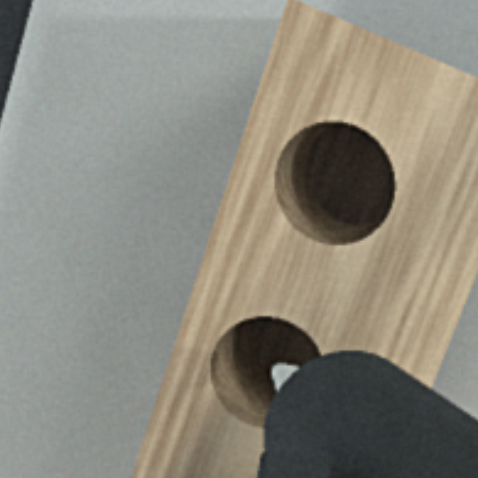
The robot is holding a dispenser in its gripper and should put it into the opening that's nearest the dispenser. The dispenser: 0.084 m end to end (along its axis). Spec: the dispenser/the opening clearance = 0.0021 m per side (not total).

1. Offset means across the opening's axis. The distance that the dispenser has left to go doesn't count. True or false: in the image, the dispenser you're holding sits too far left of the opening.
False
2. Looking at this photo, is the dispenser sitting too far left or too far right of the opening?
It's sitting too far right.
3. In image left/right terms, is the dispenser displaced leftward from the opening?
No
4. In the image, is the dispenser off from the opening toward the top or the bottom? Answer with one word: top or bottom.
top
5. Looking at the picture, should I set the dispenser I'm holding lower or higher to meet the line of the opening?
lower
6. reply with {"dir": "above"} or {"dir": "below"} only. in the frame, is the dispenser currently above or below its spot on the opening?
{"dir": "above"}
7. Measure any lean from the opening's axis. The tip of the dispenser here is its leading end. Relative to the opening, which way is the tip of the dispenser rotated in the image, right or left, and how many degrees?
Left, 23 degrees
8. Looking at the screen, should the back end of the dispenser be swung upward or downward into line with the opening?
upward
